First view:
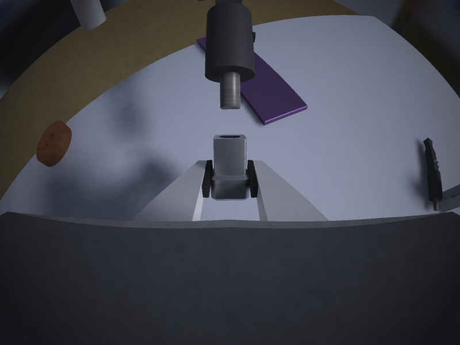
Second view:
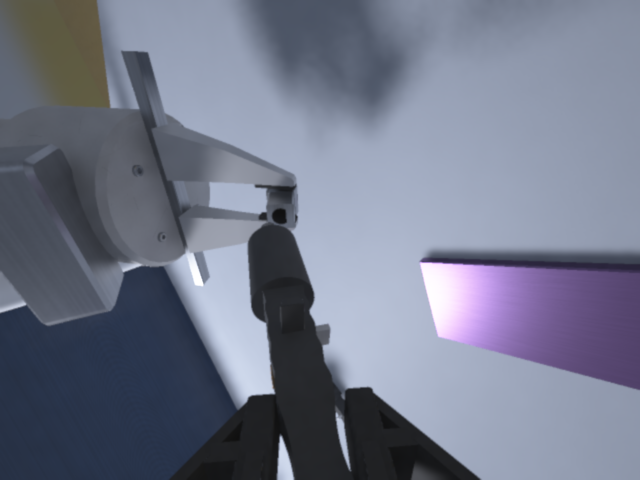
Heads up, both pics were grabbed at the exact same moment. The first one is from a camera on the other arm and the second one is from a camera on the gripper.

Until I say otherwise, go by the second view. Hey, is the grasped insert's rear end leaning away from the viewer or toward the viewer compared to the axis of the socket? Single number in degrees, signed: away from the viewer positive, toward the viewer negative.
-3
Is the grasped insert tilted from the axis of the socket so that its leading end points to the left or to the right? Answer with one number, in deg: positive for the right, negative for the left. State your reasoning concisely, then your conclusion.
Leading end at x=268, y=229
50 mm back along its center line: x=288, y=325
If it were straight, that would be at x=250, y=330
The difference has a component of 36.8 px to the right
At about 3.99 px/mm, that's 36.8 / 3.99 = 9.2 mm
Its rear end leans asin(9.2 / 50) = 11° that way, so its leading end points to the left
=> -11
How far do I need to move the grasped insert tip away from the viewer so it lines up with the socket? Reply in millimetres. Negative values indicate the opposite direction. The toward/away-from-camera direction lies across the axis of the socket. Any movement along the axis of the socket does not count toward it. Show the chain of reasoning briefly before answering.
The second view: leading end at x=268, y=229, socket at x=280, y=216
The first view: leading end at x=230, y=108, socket at x=229, y=136
Let g be the gap along the axis, d the offset away from the second view's camera, and s the offset to the right in the second view
s ≈ -4.1 mm
In the second view it looks 5.9 mm out along the axis: 0.47 g + 0.88 d + 0.03 s = 5.9
In the first view it looks 10.1 mm out along the axis: 0.99 g - 0.03 d + 0.13 s = 10.1
Solving: g = 10.8 mm, d = 1.1 mm
=> -1.1
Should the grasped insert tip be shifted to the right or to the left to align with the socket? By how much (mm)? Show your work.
Leading end at x=268, y=229, socket at x=280, y=216
Gap along the axis ≈ 10.8 mm
Pushed straight in, it lands at x=271, y=217
Its miss has a component of 9.4 px to the left
Scale that way ≈ 2.29 px/mm
Offset = 9.4 / 2.29 = 4.1 mm
=> right, 4.1 mm
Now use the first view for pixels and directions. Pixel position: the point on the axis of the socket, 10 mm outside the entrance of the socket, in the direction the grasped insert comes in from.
x=229, y=110
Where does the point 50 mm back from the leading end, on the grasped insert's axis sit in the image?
x=229, y=2
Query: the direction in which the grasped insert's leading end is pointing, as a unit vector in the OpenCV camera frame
[0.01, 0.99, 0.14]
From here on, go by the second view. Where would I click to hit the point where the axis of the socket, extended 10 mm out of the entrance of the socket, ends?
x=279, y=227
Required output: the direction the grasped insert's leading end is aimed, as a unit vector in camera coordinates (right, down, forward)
[-0.26, -0.52, 0.81]
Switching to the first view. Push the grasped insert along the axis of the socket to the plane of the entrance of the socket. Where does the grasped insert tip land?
x=230, y=138
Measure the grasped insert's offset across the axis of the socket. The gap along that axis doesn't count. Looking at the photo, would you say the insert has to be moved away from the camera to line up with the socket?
Yes
